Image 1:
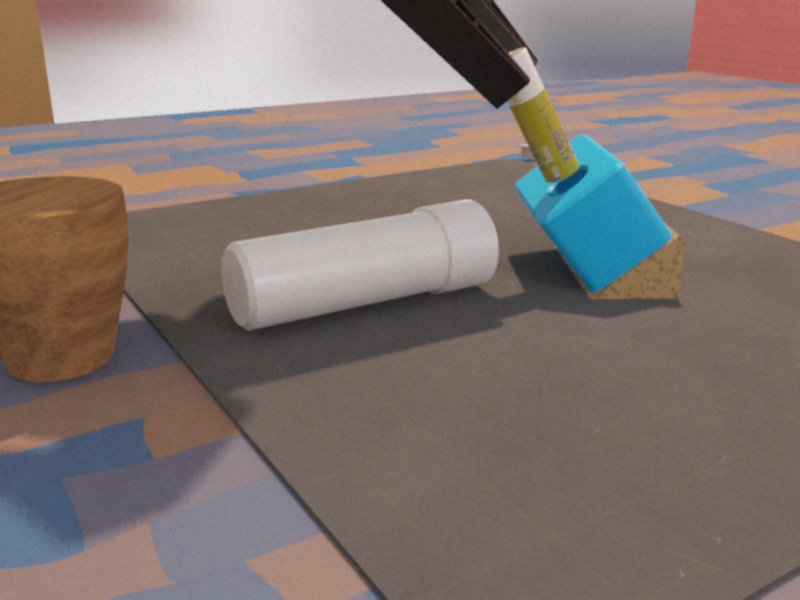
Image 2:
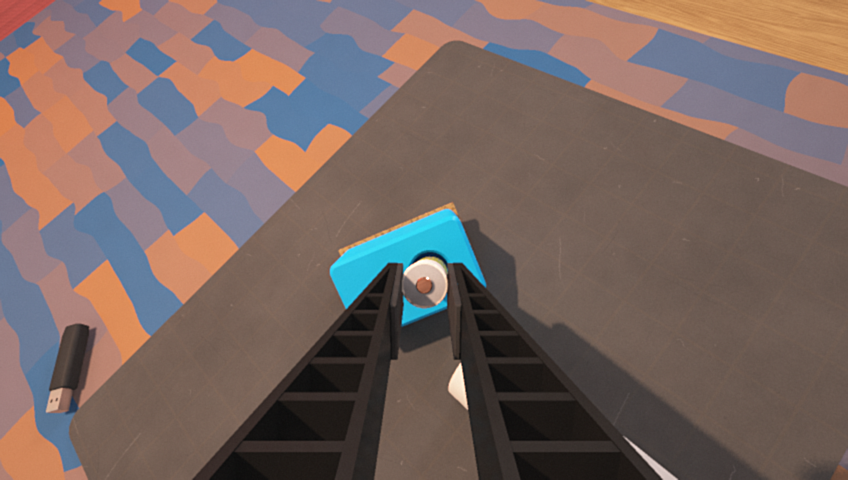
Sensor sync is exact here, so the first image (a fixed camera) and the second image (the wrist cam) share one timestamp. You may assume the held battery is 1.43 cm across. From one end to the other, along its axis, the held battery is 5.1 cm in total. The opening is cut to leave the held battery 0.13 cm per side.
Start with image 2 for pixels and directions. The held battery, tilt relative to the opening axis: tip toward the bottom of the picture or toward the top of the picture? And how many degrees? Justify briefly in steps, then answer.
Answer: Tip at (430, 273)
50 mm back along its center line: (424, 285)
If it were straight, that would be at (433, 311)
The difference has a component of 26.0 px toward the top of the picture
At about 3.17 px/mm, that's 26.0 / 3.17 = 8.2 mm
Its tail end leans asin(8.2 / 50) = 9° that way, so its tip points toward the bottom of the picture
Answer: Down, 9°
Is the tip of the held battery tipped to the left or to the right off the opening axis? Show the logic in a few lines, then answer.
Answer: Tip at (430, 273)
50 mm back along its center line: (424, 285)
If it were straight, that would be at (433, 311)
The difference has a component of 8.7 px to the left
At about 3.28 px/mm, that's 8.7 / 3.28 = 2.7 mm
Its tail end leans asin(2.7 / 50) = 3° that way, so its tip points to the right
Answer: Right
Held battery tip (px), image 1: (562, 173)
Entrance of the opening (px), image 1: (567, 180)
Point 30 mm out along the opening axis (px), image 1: (523, 120)
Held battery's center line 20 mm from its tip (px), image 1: (541, 128)
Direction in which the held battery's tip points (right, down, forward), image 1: [0.47, 0.80, 0.36]
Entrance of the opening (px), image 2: (430, 271)
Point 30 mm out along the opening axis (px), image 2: (431, 290)
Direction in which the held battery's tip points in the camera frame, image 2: [0.05, 0.01, 1.00]
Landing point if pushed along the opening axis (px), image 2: (430, 271)
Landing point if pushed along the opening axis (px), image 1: (567, 180)
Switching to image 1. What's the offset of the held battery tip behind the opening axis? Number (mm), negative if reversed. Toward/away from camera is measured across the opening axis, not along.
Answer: 0.0
